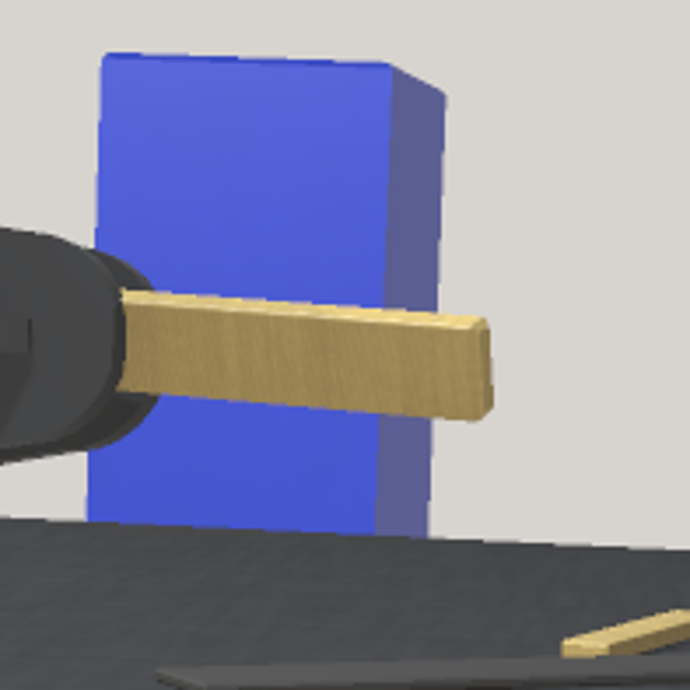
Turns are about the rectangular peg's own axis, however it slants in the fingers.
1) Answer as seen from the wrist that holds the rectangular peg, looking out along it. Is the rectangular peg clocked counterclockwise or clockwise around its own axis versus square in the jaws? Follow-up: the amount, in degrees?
clockwise, 25 deg
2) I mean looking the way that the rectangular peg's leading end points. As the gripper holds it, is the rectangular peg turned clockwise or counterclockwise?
clockwise
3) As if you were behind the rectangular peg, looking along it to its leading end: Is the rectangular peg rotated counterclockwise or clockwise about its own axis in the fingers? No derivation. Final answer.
clockwise
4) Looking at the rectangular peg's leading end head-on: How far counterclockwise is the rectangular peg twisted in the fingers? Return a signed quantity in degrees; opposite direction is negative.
25
